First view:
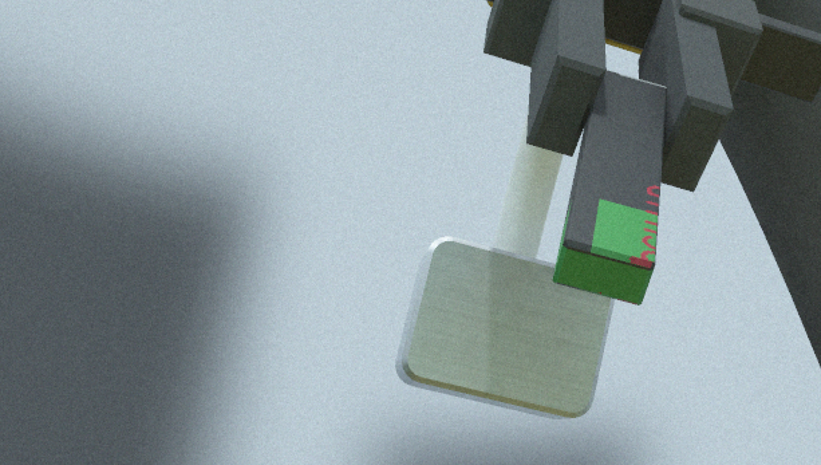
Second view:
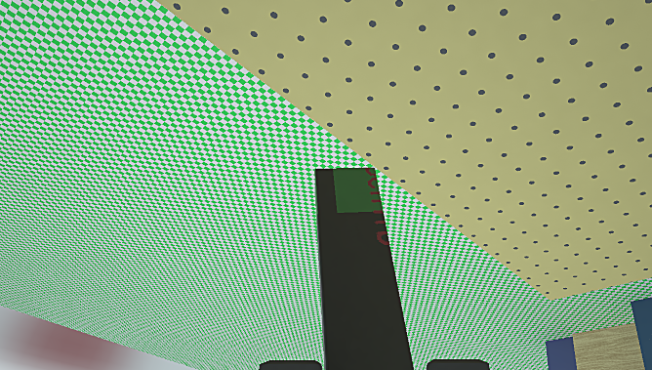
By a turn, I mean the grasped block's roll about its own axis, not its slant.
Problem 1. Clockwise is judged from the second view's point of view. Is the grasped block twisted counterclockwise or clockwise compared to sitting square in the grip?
clockwise

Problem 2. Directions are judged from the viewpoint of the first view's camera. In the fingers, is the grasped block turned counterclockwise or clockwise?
counterclockwise

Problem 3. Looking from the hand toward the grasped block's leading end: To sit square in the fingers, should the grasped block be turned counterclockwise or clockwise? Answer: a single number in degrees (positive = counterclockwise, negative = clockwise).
4

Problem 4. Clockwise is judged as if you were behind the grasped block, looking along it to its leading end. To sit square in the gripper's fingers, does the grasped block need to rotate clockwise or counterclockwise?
counterclockwise

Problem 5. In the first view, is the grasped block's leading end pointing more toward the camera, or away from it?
toward
